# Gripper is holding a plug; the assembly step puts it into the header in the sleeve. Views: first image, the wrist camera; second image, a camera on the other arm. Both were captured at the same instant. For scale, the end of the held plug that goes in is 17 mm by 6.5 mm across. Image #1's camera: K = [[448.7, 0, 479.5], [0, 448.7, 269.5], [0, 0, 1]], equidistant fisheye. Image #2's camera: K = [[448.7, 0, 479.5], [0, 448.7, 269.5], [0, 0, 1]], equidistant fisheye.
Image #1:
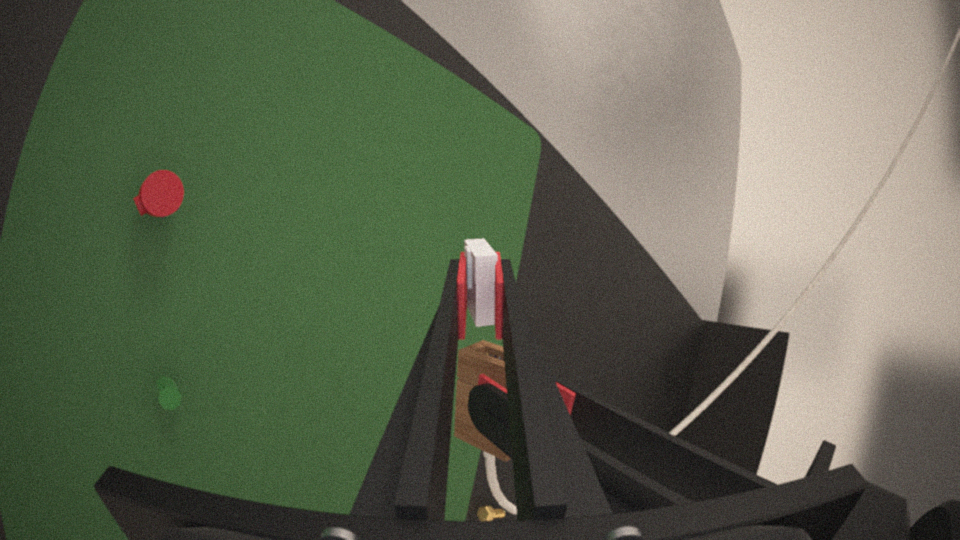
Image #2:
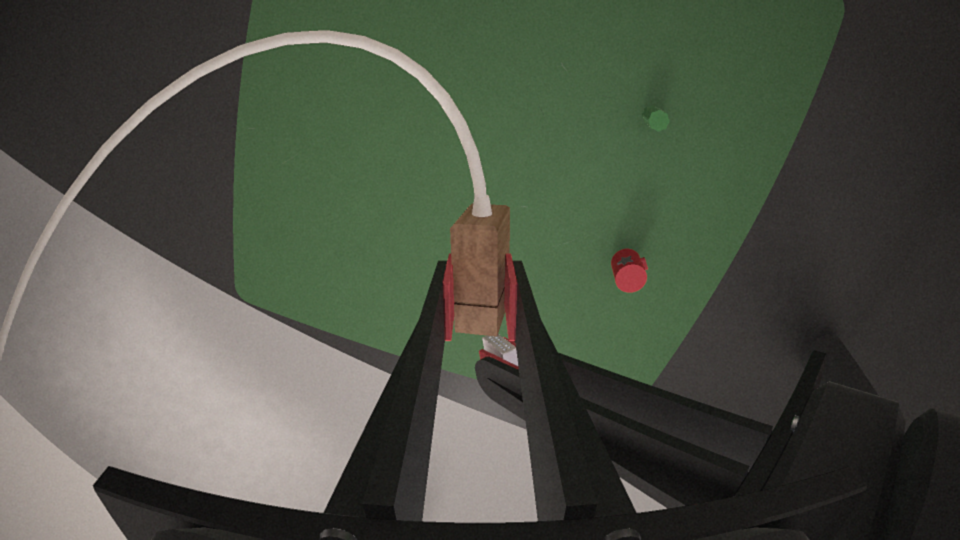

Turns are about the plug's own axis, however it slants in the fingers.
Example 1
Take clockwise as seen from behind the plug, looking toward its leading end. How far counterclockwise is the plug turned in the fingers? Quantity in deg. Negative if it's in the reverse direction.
12.4

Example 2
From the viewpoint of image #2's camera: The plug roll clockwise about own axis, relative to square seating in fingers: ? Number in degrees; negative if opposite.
12.4

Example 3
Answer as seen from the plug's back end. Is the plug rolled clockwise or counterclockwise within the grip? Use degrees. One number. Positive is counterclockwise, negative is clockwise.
12.4

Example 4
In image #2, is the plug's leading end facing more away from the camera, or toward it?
Toward
